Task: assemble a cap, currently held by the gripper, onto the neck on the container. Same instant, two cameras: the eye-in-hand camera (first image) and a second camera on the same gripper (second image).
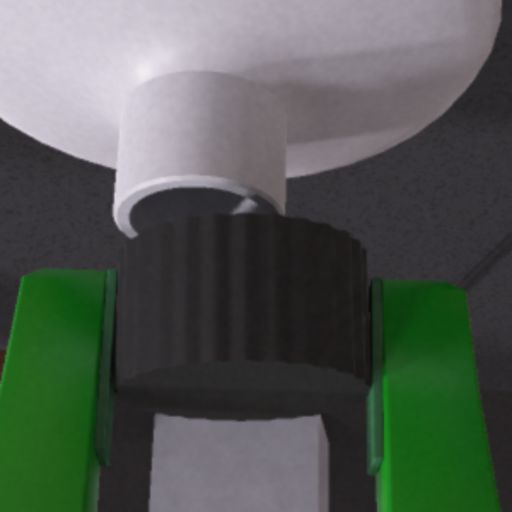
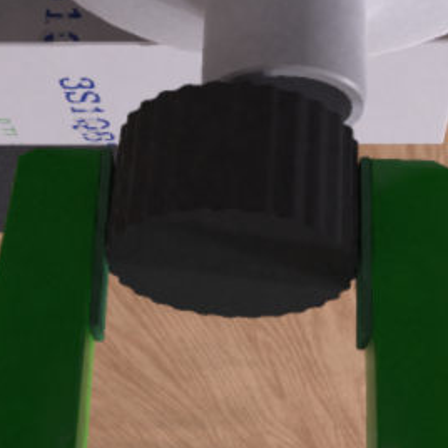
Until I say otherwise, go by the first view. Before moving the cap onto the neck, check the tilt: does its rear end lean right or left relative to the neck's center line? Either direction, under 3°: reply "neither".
neither

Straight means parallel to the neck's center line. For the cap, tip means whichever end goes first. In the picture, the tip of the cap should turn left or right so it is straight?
right

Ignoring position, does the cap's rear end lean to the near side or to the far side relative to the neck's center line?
Far side

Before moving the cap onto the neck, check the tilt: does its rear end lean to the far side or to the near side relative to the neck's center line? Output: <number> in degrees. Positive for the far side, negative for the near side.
+6

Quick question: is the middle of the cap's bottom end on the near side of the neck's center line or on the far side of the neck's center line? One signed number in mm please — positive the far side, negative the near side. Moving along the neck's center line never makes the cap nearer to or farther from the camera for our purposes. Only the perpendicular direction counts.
-1

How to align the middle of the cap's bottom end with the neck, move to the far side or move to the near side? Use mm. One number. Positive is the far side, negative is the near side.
+1

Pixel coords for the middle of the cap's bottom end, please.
[242, 259]

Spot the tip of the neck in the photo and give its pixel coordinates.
[199, 222]

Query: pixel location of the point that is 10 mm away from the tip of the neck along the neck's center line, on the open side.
[193, 330]

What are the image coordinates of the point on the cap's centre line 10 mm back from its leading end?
[243, 376]

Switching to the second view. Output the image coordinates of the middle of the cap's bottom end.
[238, 148]

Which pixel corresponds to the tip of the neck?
[283, 108]

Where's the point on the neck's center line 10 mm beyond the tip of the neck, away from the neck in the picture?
[281, 214]

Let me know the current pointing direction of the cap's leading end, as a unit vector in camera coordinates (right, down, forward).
[0.06, -0.88, 0.47]

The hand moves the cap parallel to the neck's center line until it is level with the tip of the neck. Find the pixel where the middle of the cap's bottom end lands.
[240, 110]

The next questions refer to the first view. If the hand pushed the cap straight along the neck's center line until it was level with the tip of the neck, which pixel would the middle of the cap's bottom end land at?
[243, 220]

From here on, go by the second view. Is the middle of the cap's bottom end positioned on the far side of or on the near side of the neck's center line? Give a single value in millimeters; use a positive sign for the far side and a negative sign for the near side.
+1
